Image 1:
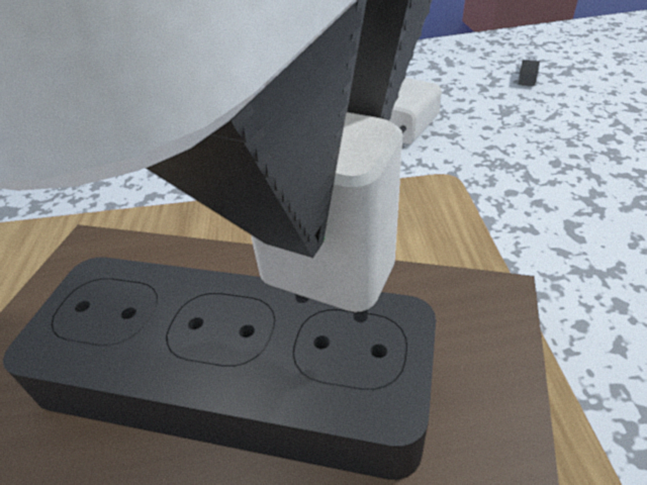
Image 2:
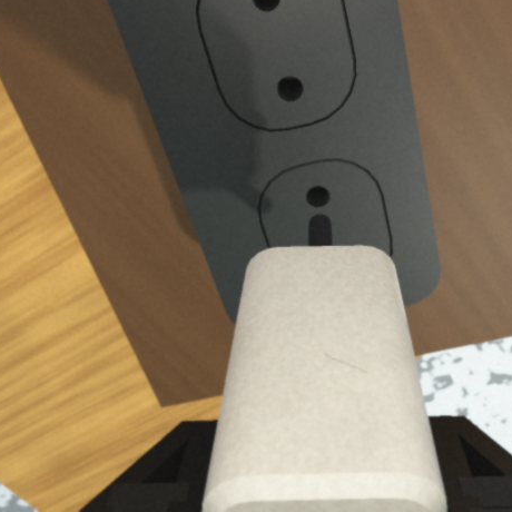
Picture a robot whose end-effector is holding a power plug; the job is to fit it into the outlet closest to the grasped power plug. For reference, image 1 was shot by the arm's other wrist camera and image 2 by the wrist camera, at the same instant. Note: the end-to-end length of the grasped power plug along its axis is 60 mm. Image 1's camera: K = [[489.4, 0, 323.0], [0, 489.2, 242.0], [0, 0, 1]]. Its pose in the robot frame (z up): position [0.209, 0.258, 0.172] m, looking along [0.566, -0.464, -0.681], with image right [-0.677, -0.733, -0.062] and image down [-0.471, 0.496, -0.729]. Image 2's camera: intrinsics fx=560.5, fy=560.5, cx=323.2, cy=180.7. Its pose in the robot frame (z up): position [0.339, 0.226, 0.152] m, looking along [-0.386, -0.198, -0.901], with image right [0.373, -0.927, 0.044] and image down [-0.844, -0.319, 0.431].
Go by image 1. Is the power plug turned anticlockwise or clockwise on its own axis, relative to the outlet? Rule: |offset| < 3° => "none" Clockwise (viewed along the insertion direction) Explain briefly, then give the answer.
Across its tip, its midline runs from (296, 296) to (367, 319)
Matched to the outlet, that would run from (293, 302) to (369, 313)
So it's rolled about 12° clockwise
Answer: clockwise

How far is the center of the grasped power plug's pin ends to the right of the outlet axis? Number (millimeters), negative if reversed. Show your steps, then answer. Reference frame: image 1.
Tip at (330, 307), outlet at (349, 346)
Gap along the axis ≈ 20.3 mm
Pushed straight in, it lands at (334, 347)
Its miss has a component of 15.8 px to the left
Scale that way ≈ 3.06 px/mm
Offset = 15.8 / 3.06 = 5.2 mm
Answer: -5.2

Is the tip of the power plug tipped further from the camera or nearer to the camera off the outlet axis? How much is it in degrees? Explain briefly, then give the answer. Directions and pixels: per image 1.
Tip at (330, 307)
20 mm back along its center line: (327, 262)
If it were straight, that would be at (327, 260)
The difference has a component of 1.8 px nearer to the camera
At about 2.62 px/mm, that's 1.8 / 2.62 = 0.7 mm
Its back end leans asin(0.7 / 20) = 2° that way, so its tip points further from the camera
Answer: further, 2°
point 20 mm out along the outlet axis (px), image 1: (348, 307)
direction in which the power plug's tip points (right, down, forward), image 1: [0.06, 0.71, 0.71]
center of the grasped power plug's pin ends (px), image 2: (320, 263)
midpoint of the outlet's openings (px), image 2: (326, 231)
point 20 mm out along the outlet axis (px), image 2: (331, 281)
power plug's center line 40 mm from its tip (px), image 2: (323, 431)
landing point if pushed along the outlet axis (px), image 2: (317, 214)
